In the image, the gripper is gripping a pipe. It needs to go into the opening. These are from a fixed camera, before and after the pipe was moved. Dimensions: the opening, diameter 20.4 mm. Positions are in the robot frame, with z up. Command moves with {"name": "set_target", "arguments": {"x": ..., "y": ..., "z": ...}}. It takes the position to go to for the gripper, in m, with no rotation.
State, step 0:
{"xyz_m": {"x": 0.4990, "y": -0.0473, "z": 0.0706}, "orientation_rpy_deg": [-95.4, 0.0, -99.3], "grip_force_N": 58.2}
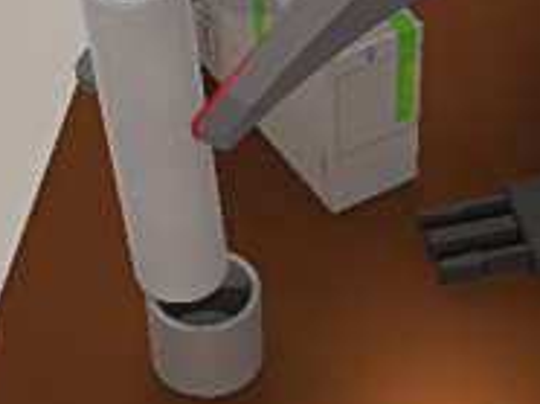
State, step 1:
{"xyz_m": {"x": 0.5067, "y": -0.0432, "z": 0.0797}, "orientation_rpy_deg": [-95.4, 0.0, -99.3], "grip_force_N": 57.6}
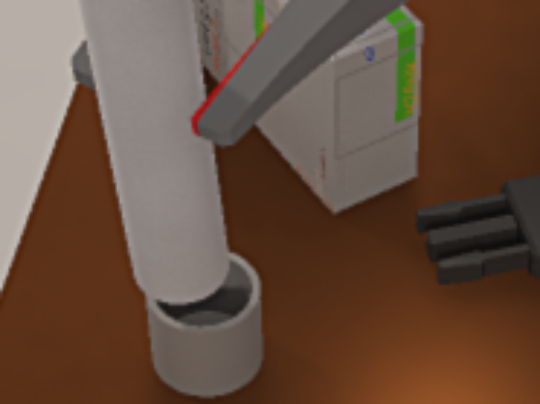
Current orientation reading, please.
[-95.4, 0.0, -99.3]
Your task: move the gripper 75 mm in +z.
{"name": "set_target", "arguments": {"x": 0.5067, "y": -0.0432, "z": 0.1547}}
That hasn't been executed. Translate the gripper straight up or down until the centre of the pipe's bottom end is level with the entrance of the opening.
{"name": "set_target", "arguments": {"x": 0.5067, "y": -0.0432, "z": 0.0676}}
